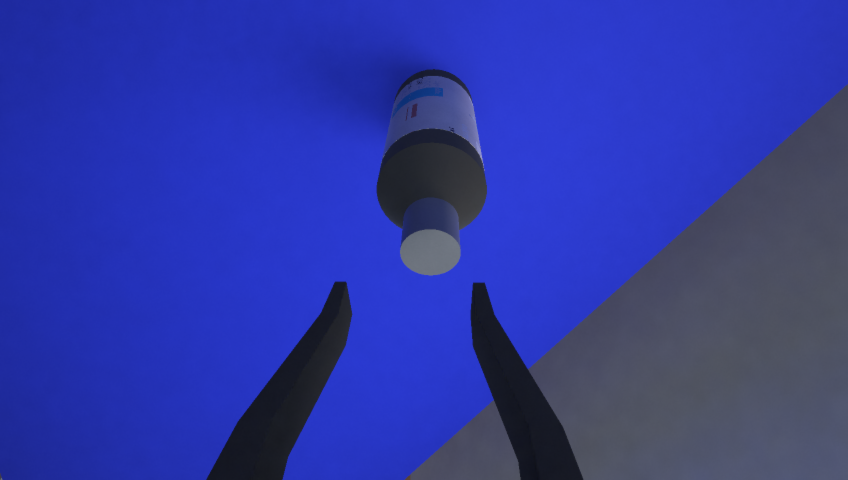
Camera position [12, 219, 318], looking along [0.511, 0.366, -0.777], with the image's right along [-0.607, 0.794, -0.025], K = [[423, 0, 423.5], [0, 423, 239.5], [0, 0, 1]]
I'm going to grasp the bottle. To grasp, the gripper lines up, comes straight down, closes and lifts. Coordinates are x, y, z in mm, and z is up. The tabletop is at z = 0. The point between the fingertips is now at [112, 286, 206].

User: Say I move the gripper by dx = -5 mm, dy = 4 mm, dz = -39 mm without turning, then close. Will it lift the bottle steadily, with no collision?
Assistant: Yes
